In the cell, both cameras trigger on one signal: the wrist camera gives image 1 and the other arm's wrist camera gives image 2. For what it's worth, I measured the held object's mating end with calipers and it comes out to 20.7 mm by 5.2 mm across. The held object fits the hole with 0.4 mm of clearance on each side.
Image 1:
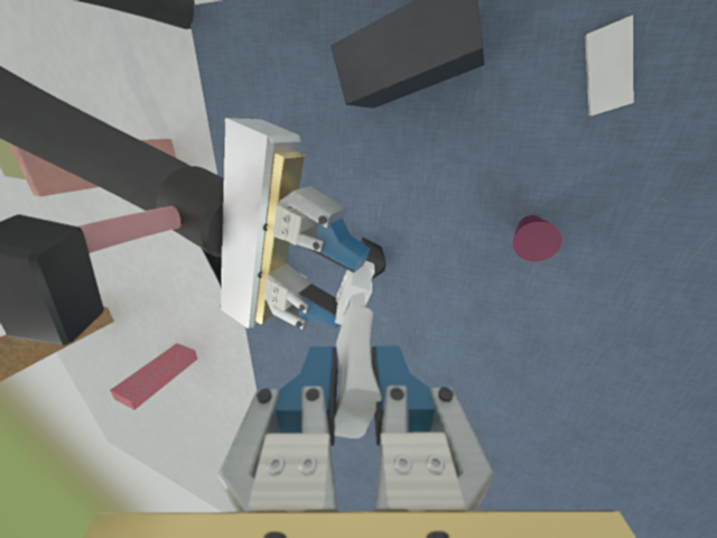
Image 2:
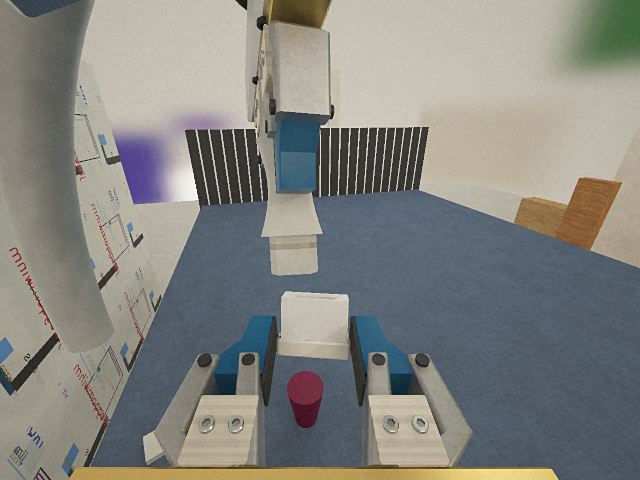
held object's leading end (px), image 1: [353, 306]
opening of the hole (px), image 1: [352, 307]
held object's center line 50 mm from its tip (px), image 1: [354, 395]
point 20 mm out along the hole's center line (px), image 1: [350, 335]
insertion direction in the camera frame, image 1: [0.06, -0.58, 0.82]
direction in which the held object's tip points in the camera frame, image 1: [0.00, -0.51, 0.86]
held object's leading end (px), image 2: [294, 273]
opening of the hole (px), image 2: [315, 296]
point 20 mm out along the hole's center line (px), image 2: [317, 251]
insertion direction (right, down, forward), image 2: [-0.04, 1.00, 0.06]
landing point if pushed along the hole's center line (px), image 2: [293, 296]
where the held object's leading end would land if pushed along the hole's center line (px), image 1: [354, 294]
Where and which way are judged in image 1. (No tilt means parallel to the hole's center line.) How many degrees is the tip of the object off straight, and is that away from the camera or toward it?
5°, away from the camera
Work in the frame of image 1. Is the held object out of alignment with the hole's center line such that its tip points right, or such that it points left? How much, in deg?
left, 3°
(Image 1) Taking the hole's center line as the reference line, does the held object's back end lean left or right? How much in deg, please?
right, 3°
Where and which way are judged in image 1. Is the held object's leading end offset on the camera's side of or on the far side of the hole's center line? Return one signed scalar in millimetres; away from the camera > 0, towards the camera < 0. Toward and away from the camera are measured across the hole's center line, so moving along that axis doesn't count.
-9.7
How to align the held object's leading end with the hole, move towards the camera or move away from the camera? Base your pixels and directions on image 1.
away
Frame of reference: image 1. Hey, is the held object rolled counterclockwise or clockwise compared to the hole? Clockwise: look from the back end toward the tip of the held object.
counterclockwise
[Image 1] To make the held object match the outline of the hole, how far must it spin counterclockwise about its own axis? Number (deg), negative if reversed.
-5
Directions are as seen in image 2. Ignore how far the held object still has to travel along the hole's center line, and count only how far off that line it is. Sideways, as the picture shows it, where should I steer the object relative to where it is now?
Further right
